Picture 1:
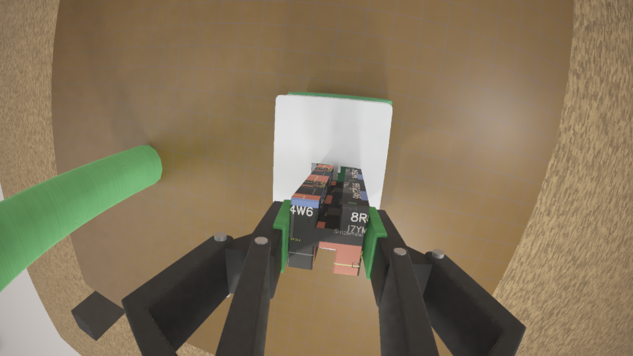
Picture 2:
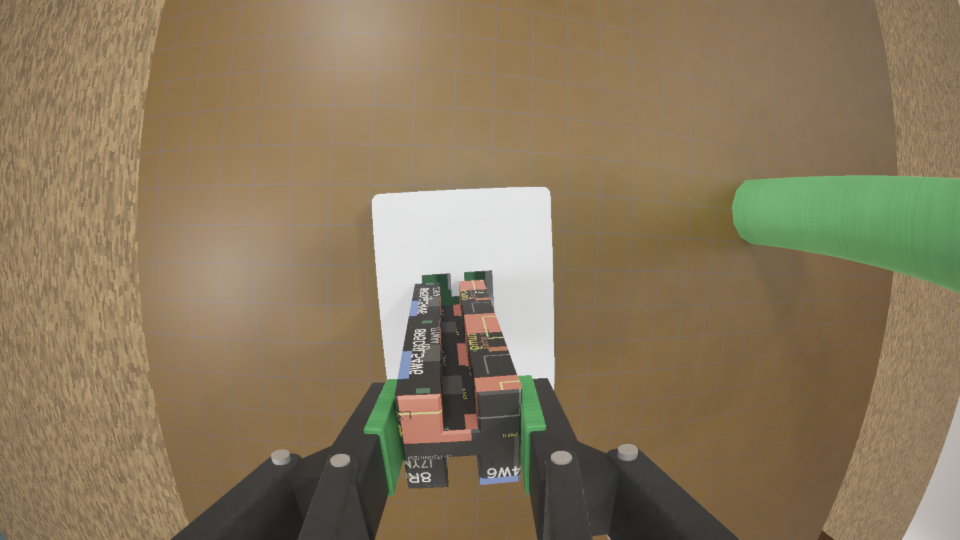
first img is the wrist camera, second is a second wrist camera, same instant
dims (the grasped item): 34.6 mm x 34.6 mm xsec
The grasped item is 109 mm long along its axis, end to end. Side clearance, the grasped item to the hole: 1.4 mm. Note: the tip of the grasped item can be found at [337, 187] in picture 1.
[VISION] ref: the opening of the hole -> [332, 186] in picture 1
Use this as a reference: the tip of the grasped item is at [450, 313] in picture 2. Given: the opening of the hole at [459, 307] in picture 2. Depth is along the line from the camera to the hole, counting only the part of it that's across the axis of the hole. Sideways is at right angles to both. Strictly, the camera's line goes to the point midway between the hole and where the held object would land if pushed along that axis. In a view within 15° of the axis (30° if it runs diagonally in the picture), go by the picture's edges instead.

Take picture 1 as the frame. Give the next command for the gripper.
Swing the grasped item's tail end 8° farther from the camera, pivoting on its tip. Shift the grasped item 4 mm left and 3 mm farther from the camera. Then slide it straight in.
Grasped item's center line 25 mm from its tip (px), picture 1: [336, 194]
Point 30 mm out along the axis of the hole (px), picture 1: [326, 199]
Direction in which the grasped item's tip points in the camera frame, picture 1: [0.12, -0.18, 0.98]
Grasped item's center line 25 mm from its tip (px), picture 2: [452, 332]
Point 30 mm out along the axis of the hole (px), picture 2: [466, 321]
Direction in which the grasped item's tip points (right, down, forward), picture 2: [-0.09, -0.25, 0.96]
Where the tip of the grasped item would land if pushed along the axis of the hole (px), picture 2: [449, 311]
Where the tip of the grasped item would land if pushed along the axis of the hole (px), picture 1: [338, 185]
